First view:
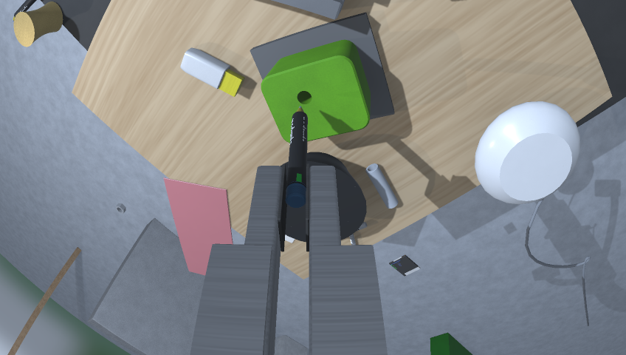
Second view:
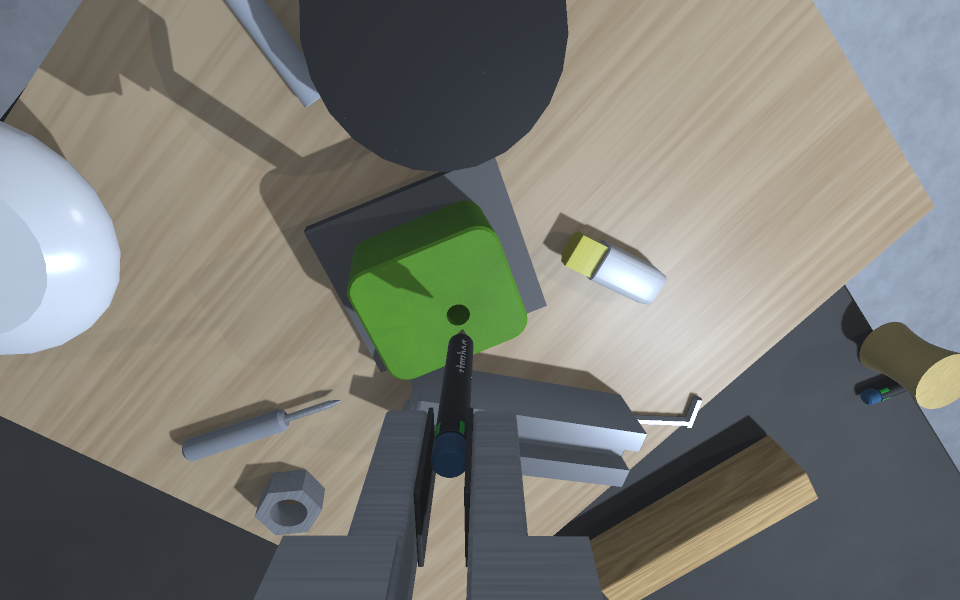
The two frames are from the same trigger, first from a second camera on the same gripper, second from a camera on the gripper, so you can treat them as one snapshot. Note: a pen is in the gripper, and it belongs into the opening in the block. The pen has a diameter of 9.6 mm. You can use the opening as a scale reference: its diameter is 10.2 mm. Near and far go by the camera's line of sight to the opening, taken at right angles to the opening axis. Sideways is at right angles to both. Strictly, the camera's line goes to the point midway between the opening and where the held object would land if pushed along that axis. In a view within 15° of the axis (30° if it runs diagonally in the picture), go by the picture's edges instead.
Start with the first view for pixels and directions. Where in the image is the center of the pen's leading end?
[300, 106]
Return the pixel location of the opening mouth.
[304, 97]
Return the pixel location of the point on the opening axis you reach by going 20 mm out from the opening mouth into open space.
[298, 110]
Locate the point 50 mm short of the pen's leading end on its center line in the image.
[298, 153]
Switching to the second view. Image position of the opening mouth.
[458, 315]
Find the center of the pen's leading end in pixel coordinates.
[462, 330]
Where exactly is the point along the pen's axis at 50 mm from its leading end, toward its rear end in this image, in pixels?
[456, 393]
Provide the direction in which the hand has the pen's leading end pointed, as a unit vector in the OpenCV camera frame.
[0.01, -0.35, 0.94]
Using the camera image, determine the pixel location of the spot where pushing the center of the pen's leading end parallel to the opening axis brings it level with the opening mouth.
[458, 314]
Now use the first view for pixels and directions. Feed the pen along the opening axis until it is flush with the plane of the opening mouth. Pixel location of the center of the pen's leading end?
[304, 97]
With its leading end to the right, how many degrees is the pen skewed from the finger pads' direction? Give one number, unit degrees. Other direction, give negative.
0
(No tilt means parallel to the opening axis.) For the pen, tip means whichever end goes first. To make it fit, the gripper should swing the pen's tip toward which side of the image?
Right
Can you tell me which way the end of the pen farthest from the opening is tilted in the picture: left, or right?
Right
